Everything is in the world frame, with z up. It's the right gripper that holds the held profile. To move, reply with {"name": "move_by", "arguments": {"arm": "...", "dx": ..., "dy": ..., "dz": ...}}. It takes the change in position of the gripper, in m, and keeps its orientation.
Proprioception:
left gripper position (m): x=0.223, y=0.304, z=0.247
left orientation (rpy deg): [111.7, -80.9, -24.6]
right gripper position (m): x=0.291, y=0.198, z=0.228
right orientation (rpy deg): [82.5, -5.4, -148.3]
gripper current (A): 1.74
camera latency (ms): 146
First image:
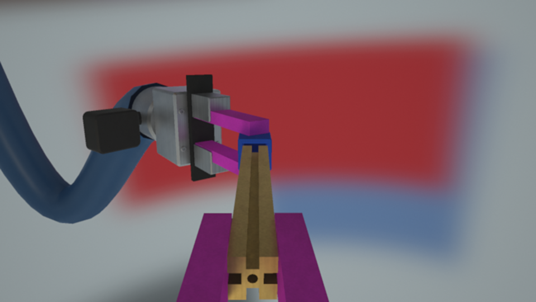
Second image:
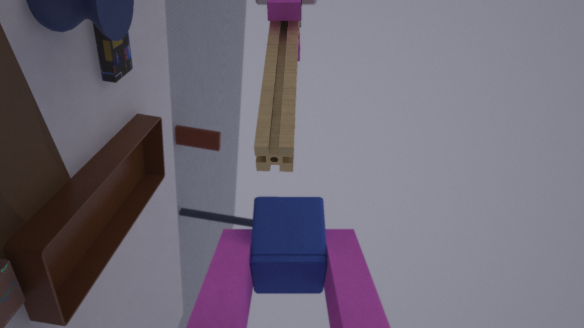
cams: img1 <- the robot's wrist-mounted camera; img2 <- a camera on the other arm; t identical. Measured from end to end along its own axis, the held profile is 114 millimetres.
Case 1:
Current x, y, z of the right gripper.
x=0.291, y=0.198, z=0.228

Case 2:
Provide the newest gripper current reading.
1.74 A

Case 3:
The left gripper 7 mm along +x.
{"name": "move_by", "arguments": {"arm": "left", "dx": 0.007, "dy": 0.000, "dz": 0.000}}
